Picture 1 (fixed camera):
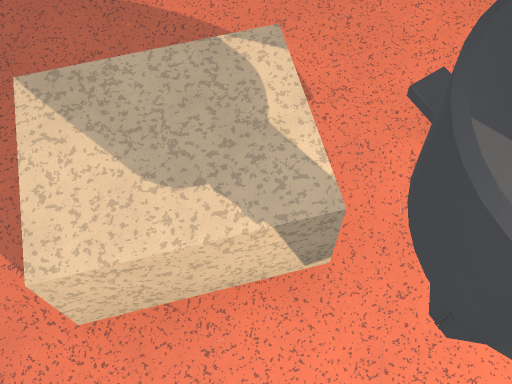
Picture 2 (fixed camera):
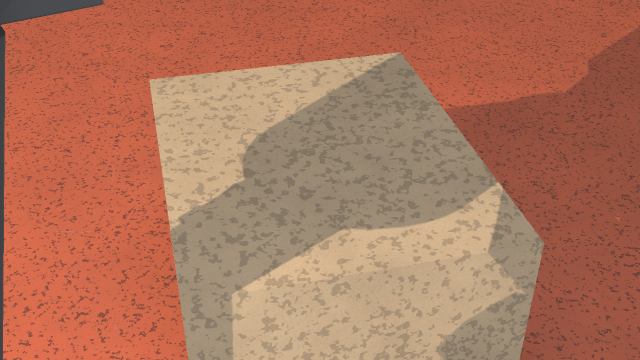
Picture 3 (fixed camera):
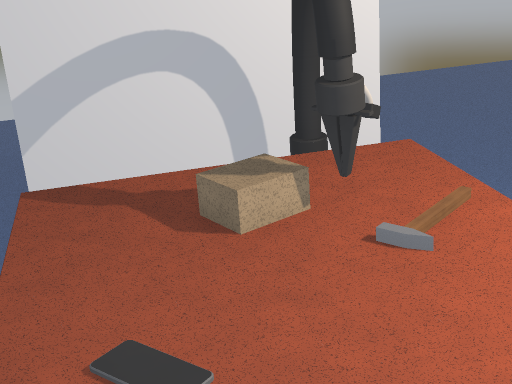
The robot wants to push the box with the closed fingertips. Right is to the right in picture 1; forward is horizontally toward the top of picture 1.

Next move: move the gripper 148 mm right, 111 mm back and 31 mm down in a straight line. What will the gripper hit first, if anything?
Nothing
